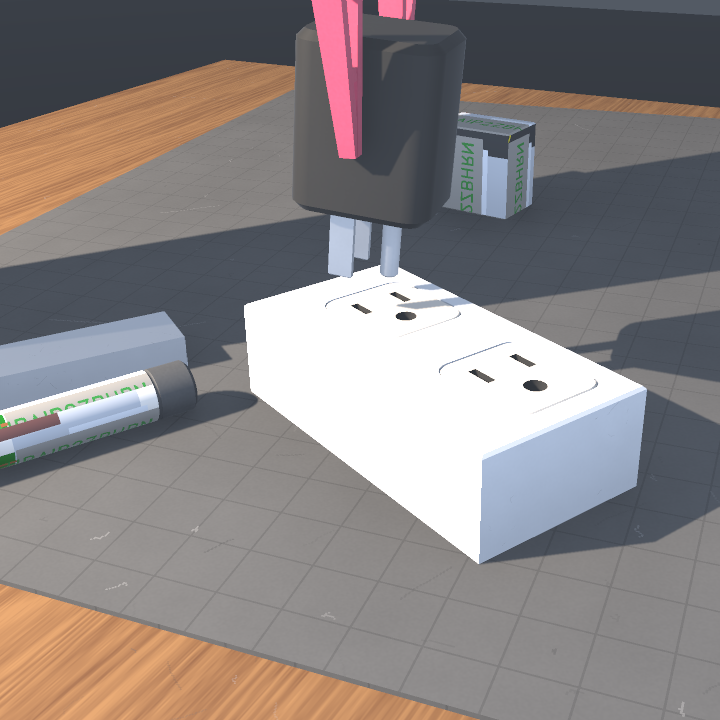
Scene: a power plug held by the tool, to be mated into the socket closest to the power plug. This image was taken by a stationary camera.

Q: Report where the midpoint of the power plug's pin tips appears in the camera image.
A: [367, 270]
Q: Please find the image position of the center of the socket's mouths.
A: [392, 308]
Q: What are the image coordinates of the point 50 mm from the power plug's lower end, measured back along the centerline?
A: [379, 77]
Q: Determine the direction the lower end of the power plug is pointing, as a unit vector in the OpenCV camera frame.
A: [-0.05, 0.87, 0.49]
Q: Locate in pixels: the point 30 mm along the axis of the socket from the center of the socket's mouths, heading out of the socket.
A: [390, 199]
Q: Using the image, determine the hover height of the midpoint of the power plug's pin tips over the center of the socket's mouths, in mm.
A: 10.9 mm
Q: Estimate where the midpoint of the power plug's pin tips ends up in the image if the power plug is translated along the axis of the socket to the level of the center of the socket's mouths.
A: [368, 308]
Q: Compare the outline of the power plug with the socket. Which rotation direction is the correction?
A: Clockwise
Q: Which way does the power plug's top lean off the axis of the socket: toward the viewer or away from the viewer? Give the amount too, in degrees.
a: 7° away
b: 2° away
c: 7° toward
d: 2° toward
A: d
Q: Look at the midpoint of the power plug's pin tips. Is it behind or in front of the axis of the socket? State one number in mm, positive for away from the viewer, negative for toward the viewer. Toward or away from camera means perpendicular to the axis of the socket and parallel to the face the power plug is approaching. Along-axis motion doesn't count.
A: 0.6
